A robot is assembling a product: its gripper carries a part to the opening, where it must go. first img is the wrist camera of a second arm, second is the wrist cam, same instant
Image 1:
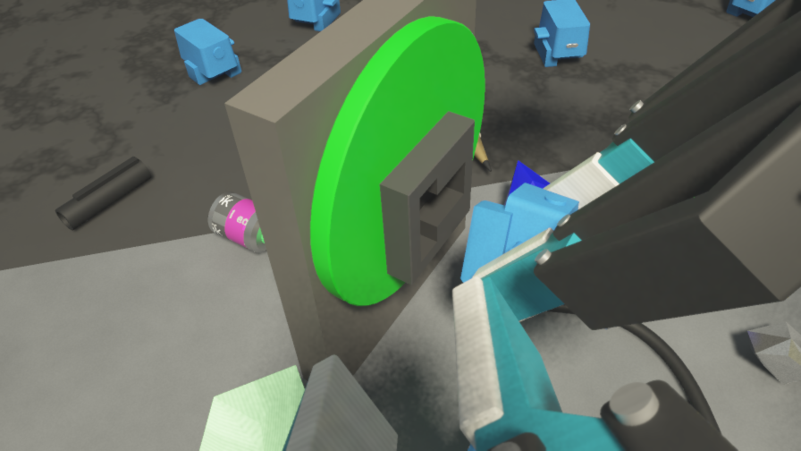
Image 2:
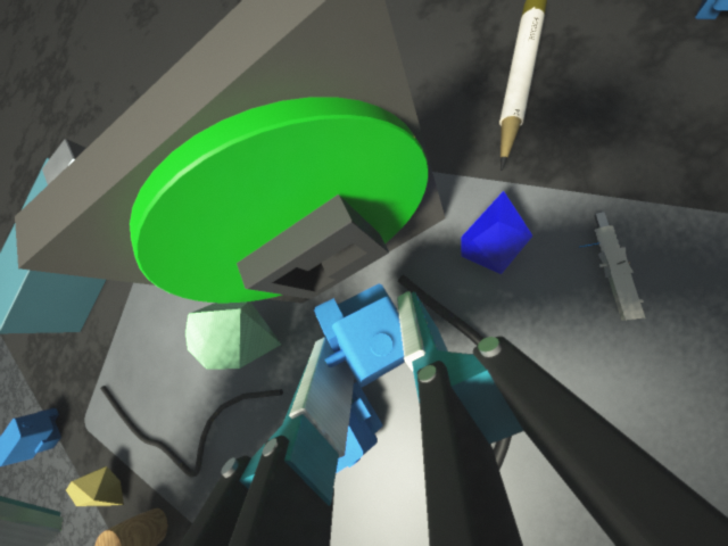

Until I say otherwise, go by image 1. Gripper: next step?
Swing the part's back end 6° down in the image, pivoting on its leading end. Turn it 26° counterclockwise, as seen from its back end. Move the part 4.5 mm up in the image and 5.4 mm towards the camera. Then guide it straight in.
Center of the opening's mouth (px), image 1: x=443, y=203
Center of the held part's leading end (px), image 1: x=480, y=232
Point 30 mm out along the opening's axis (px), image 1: x=517, y=233
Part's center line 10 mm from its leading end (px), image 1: x=506, y=239
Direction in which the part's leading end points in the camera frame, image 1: [-0.89, -0.27, 0.38]
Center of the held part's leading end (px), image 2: x=349, y=303
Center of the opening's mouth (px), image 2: x=327, y=268
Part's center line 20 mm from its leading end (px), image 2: x=372, y=345
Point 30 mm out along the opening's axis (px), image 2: x=356, y=335
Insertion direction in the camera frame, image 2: [-0.42, -0.85, 0.31]
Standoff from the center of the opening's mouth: 15.7 mm
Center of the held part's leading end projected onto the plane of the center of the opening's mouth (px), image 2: x=335, y=271
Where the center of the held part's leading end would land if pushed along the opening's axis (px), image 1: x=443, y=216

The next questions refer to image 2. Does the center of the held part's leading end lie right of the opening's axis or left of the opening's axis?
Right

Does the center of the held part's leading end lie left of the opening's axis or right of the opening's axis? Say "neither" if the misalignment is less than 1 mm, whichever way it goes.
Right

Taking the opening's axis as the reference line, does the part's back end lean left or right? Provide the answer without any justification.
Right

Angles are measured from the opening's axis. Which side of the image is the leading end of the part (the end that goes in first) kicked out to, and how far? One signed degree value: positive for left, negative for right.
4°
